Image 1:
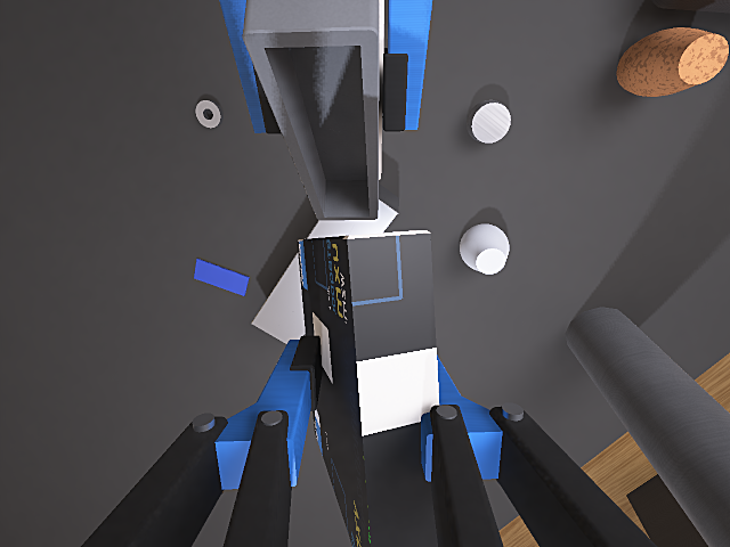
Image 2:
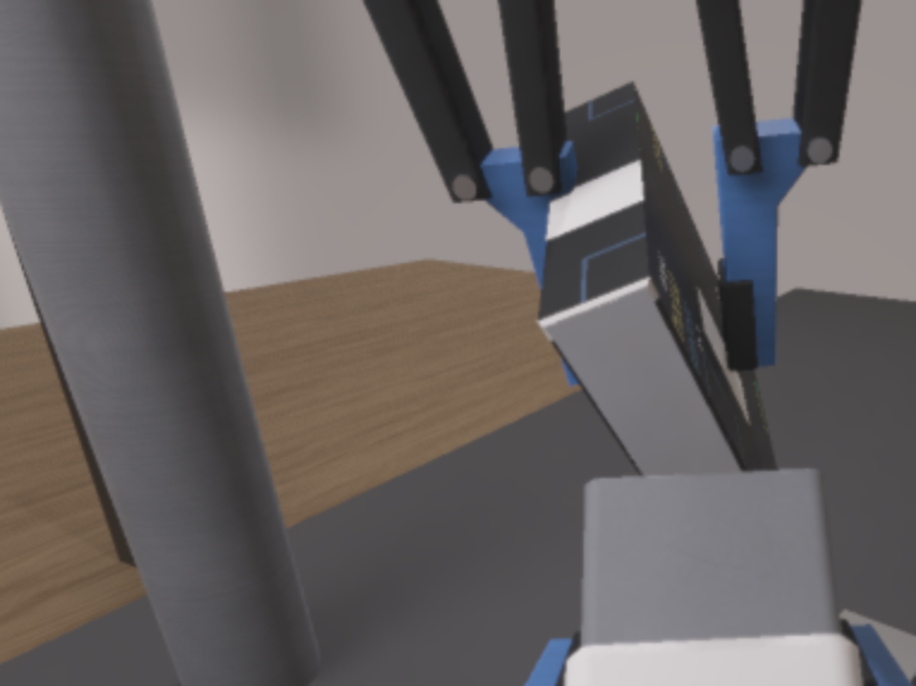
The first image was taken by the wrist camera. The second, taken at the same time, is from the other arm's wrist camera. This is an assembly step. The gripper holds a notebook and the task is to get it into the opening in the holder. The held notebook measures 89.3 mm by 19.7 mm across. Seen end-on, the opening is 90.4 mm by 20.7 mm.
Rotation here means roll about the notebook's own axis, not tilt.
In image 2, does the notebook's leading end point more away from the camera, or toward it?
toward
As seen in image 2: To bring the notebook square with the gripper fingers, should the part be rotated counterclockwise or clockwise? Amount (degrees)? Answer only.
clockwise, 16°
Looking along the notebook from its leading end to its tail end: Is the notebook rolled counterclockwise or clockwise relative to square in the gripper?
counterclockwise
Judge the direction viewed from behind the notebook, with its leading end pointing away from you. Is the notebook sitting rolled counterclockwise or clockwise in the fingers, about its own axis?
clockwise
